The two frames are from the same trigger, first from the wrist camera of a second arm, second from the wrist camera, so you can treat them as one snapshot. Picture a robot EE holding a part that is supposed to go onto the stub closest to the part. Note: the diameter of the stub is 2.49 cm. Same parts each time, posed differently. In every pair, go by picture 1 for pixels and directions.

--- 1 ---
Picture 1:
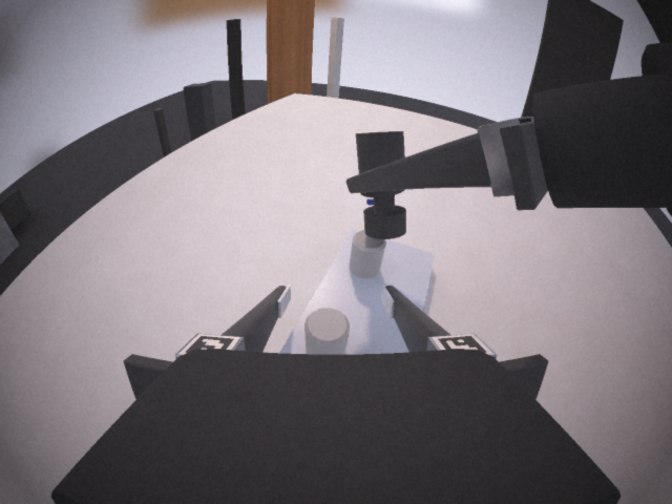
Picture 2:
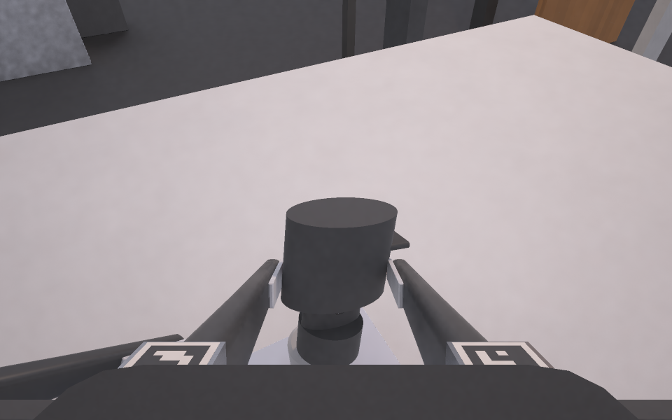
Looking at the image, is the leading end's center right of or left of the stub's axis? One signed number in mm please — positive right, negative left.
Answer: 10
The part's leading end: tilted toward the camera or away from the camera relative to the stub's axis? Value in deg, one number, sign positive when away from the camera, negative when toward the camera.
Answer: -17
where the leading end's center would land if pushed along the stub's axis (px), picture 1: (383, 239)
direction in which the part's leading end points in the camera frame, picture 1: [0.09, 0.91, 0.40]

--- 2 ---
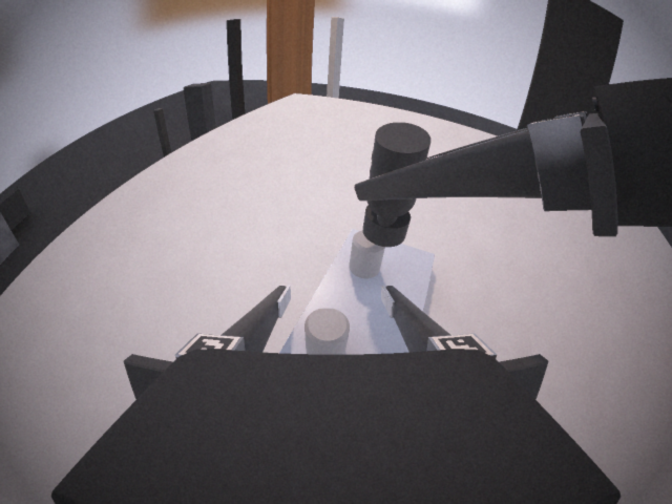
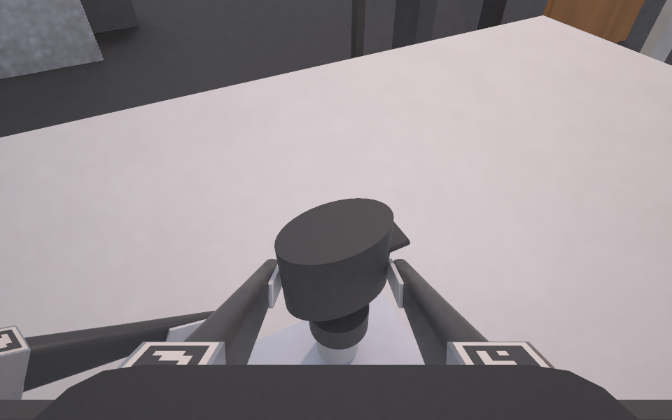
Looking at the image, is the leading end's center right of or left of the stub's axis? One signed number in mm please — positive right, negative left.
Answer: 9
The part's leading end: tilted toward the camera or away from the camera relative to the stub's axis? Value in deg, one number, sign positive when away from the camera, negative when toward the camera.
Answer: 2
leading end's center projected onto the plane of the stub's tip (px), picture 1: (381, 246)
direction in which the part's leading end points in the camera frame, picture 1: [-0.06, 0.70, 0.71]

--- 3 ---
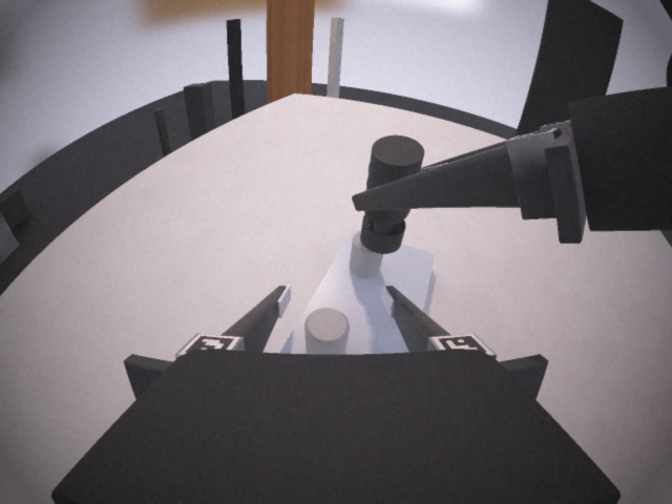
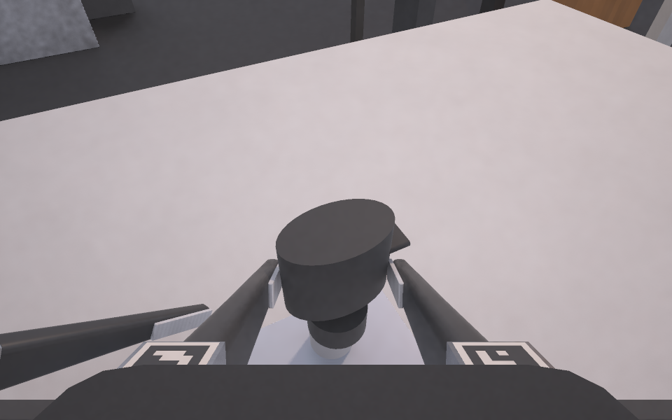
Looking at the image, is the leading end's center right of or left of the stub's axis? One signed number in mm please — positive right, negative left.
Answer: 8
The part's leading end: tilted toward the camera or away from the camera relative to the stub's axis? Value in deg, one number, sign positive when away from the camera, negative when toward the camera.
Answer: 0
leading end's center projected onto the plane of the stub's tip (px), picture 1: (380, 242)
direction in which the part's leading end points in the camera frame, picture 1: [-0.06, 0.72, 0.69]

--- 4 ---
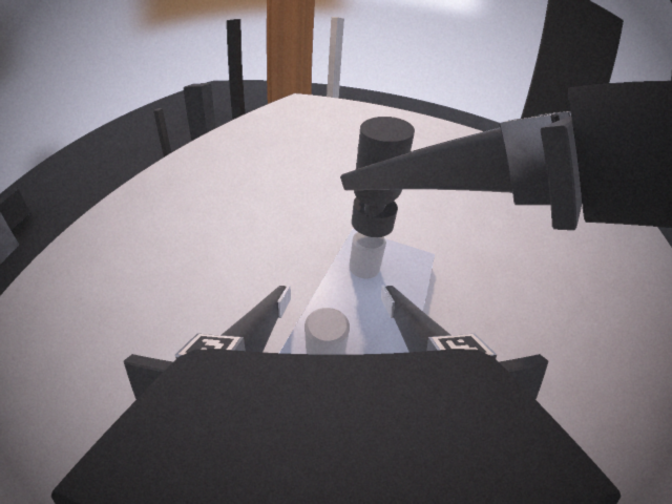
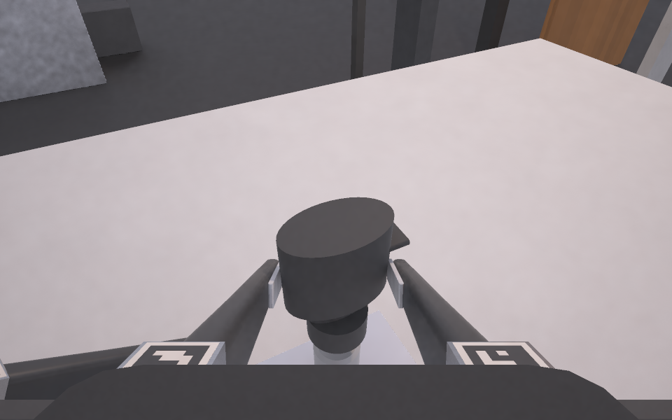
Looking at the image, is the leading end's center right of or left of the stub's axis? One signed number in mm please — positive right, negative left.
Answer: 0
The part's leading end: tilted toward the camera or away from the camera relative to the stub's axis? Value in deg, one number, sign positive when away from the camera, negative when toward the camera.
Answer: 0
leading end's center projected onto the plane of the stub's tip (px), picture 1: (369, 238)
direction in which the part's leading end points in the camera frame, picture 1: [-0.06, 0.72, 0.69]
